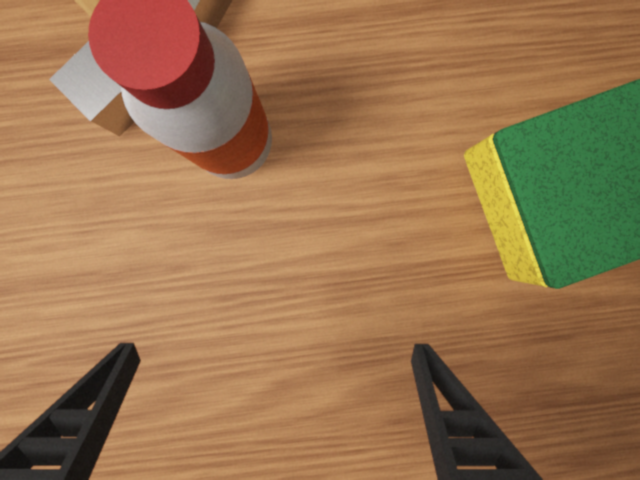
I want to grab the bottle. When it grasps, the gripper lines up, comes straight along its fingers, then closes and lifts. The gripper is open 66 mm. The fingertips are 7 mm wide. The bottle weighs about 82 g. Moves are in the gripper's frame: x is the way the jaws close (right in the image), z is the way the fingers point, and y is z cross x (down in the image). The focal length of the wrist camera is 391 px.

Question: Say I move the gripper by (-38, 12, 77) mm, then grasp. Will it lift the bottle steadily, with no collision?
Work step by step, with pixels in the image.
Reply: Open fingertips: (124, 222) and (282, 222)
Their height above the table: 35 mm
Way in: clear.
Between the pads: nothing. They close 26 mm to the side of it.
Answer: No.

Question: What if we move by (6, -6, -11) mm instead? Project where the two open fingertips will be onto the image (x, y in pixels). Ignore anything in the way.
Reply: (139, 373) and (455, 374)

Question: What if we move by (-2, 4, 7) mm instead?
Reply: (144, 341) and (397, 341)

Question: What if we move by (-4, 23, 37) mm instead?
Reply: (182, 309) and (370, 310)
